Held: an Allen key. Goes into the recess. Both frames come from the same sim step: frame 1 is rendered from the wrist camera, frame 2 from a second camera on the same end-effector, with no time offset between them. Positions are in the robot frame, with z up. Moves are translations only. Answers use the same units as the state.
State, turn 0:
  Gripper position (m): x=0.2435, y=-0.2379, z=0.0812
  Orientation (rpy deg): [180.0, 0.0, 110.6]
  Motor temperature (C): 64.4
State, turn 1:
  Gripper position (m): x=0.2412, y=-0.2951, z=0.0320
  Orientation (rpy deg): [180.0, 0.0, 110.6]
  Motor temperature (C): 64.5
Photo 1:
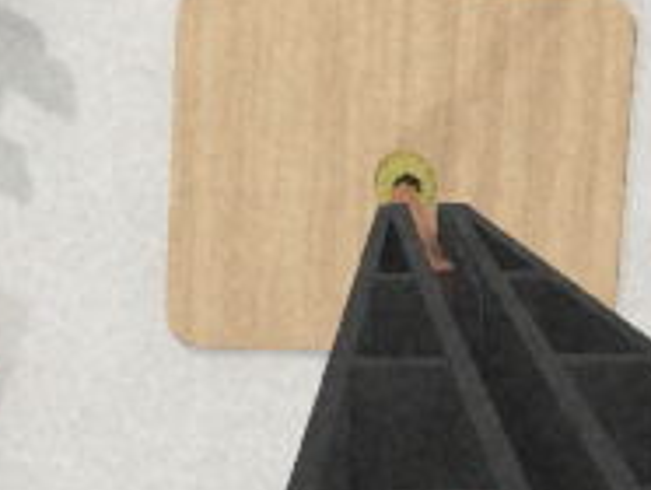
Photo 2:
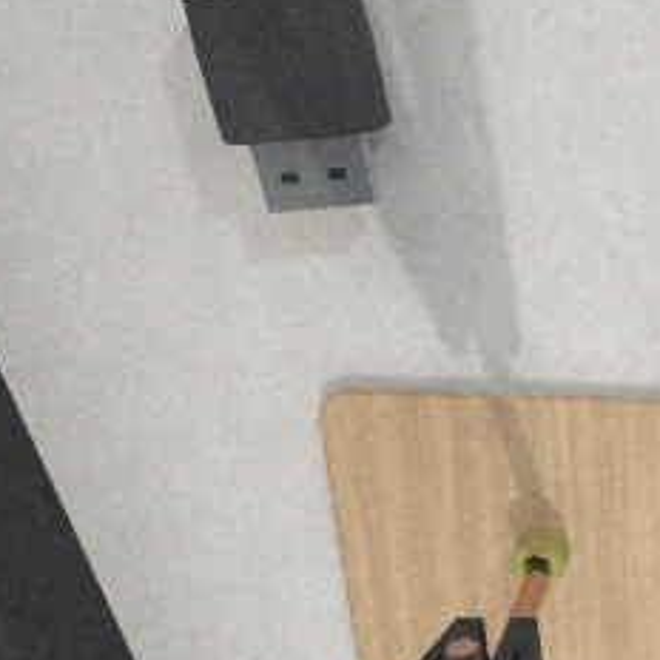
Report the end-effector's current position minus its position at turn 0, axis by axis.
x=-0.0023, y=-0.0572, z=-0.0492
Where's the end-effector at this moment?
x=0.2412, y=-0.2951, z=0.0320
